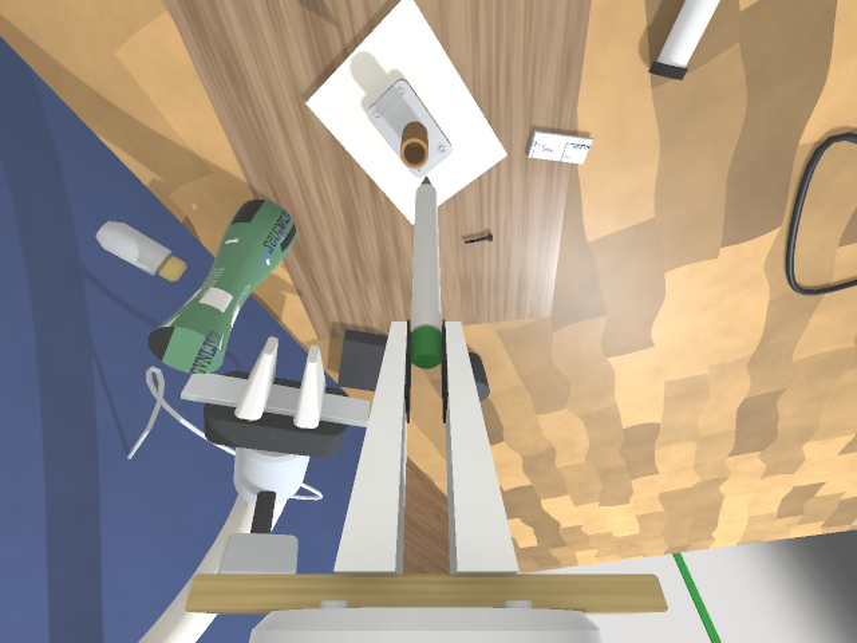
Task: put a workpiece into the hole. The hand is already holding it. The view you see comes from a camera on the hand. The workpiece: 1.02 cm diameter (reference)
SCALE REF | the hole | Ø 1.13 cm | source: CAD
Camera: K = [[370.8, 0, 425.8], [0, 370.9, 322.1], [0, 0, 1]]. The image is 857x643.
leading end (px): (426, 176)
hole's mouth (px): (414, 153)
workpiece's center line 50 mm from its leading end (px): (426, 240)
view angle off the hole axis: 18°
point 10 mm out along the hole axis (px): (414, 160)
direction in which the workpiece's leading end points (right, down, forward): [0.00, -0.77, 0.63]
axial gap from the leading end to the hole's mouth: 21.1 mm
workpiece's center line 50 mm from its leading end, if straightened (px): (427, 224)
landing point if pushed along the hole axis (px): (425, 162)
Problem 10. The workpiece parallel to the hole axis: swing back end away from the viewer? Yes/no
no
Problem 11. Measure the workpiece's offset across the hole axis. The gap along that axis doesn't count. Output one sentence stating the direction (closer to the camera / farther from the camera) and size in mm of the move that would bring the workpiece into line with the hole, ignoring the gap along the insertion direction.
Move it 4.2 mm closer to the camera.
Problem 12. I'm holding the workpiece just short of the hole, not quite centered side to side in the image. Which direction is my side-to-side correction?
Leftward.
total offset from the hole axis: 7.6 mm
